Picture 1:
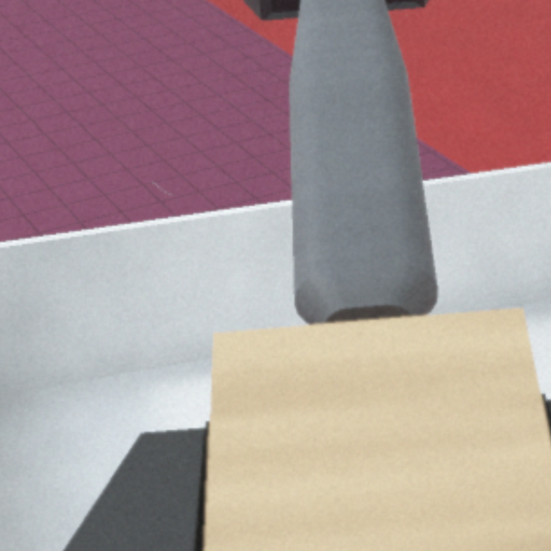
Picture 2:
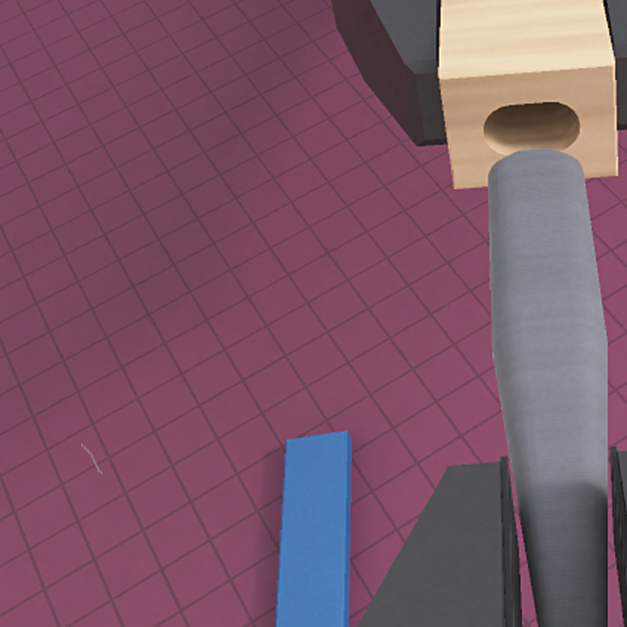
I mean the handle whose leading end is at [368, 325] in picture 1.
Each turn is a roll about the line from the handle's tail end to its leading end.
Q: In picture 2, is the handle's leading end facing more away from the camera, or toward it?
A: away
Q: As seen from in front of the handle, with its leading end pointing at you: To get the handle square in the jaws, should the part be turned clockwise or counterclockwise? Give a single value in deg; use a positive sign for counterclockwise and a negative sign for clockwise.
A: 0
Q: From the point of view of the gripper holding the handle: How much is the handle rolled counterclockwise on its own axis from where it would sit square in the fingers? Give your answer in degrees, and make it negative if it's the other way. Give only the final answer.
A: 0
